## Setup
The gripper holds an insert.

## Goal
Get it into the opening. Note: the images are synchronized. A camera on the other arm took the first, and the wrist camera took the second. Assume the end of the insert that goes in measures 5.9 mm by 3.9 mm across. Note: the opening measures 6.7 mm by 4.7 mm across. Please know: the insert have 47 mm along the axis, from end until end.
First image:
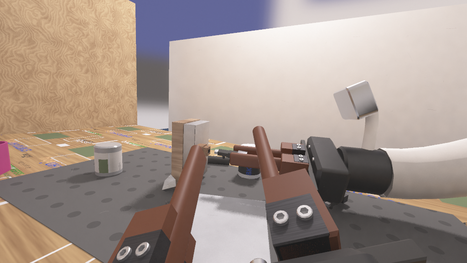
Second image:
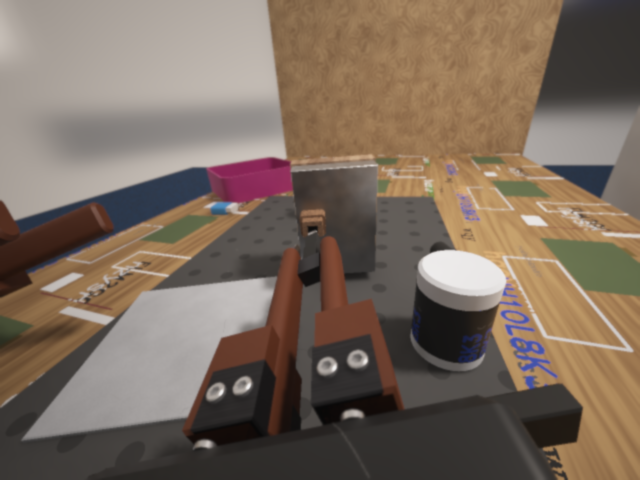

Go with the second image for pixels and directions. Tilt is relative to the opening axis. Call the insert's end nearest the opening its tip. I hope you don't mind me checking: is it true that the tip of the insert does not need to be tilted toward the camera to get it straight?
Yes
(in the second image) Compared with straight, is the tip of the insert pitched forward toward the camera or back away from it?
The tip is pitched forward toward the camera.
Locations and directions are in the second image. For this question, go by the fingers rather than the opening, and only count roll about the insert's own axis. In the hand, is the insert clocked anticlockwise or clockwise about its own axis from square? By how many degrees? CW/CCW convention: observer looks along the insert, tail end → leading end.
Unclear from this view: somewhere between 15° clockwise and 17° anticlockwise. I'd look again from closer, or from another side.
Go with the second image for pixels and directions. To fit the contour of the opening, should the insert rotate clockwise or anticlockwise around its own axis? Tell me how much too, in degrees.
Can't tell exactly from this view: probably between 45° clockwise and 14° clockwise. A closer look or another angle would help.
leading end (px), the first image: [214, 151]
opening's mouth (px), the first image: [208, 151]
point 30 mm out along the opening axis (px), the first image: [228, 153]
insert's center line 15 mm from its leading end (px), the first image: [224, 153]
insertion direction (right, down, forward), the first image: [-0.98, -0.10, 0.18]
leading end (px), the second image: [313, 234]
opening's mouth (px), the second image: [312, 229]
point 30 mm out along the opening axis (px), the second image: [311, 249]
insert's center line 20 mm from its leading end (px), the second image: [312, 249]
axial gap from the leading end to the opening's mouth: 8.8 mm
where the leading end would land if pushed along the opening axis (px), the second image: [313, 228]
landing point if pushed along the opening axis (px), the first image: [209, 150]
